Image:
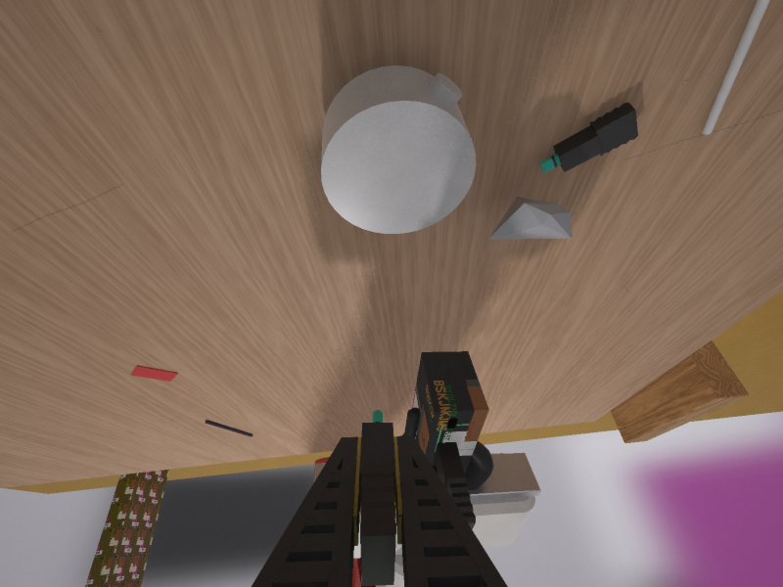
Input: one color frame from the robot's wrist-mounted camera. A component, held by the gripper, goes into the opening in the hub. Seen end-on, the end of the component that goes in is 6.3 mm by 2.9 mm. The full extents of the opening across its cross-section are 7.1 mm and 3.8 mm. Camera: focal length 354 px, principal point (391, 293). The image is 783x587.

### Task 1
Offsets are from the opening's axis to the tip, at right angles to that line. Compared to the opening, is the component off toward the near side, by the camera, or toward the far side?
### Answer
Toward the near side, 38.2 mm.

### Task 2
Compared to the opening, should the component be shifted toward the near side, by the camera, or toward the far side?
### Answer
Toward the far side, 38.2 mm.

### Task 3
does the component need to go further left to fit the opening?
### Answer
no

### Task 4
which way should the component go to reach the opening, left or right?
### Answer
right

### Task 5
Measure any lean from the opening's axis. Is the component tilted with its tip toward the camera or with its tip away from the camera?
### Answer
It's tilted 16° with its tip away from the camera.

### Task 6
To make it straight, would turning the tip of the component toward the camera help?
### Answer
Yes

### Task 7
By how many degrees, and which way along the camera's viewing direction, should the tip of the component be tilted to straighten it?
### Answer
16° toward the camera
